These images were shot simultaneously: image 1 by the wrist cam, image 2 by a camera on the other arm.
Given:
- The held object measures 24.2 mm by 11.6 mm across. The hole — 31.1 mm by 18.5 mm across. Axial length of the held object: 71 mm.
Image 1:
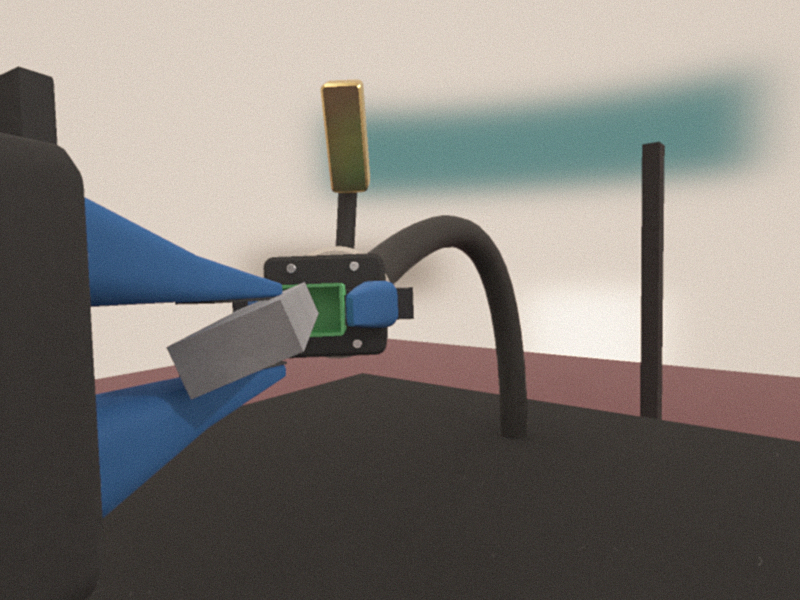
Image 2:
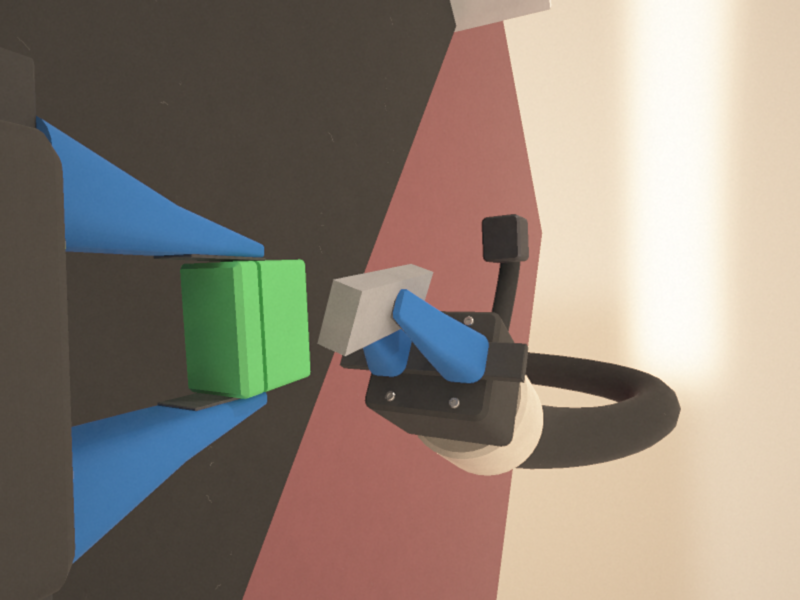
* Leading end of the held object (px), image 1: x=278, y=311
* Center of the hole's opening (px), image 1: x=300, y=310
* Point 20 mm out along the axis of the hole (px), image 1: x=293, y=313
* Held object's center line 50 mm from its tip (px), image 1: x=253, y=333
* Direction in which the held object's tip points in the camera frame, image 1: [-0.12, -0.08, 0.99]
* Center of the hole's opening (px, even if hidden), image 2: x=278, y=318
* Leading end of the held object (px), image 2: x=339, y=318
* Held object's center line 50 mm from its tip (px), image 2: x=397, y=298
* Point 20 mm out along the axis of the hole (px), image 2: x=319, y=310
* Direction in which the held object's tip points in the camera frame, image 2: [-0.40, 0.14, -0.91]
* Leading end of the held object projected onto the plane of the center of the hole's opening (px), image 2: x=282, y=330
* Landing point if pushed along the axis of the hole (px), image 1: x=291, y=308
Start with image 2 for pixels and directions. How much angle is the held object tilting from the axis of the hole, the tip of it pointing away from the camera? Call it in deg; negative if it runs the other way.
-3
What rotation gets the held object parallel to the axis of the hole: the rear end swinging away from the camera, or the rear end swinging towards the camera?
Towards
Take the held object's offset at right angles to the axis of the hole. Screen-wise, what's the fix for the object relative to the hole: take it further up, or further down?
Take it further up on the screen.
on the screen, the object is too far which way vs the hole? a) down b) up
a
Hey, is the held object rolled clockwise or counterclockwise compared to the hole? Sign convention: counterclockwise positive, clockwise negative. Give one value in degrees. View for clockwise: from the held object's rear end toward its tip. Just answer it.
21
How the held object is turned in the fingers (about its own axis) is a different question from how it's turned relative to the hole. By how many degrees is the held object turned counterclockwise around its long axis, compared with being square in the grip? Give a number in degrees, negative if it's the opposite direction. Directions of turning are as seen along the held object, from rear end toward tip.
21
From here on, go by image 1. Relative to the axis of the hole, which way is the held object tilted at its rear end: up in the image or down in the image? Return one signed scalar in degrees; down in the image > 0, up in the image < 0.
3
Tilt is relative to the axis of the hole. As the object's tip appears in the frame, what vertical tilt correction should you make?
Tip tilted down
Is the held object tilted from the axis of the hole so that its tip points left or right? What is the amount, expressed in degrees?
Left, 3 degrees
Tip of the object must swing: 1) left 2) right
2
